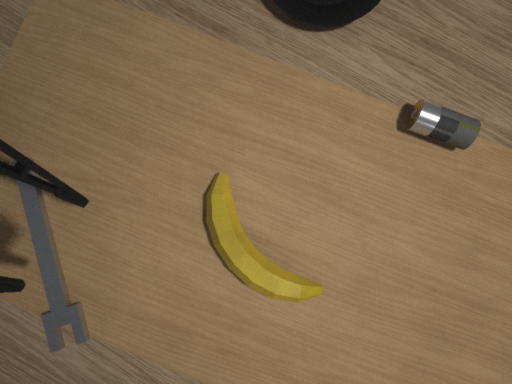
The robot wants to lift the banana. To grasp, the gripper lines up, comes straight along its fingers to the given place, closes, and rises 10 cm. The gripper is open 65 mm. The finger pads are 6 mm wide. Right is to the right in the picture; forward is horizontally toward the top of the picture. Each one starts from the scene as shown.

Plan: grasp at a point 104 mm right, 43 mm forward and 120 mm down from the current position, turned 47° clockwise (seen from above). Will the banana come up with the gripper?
Yes.

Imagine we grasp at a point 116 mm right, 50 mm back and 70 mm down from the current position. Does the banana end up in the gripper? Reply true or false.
false

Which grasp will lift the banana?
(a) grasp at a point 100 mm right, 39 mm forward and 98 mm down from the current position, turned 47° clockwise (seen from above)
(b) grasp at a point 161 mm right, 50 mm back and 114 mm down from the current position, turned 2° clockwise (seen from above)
(b)

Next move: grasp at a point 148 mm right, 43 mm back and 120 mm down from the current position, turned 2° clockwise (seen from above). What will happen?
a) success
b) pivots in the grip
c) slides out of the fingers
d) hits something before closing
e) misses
a

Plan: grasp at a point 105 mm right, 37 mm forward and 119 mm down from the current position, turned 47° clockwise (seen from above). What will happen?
It's held firmly, and lifts cleanly.
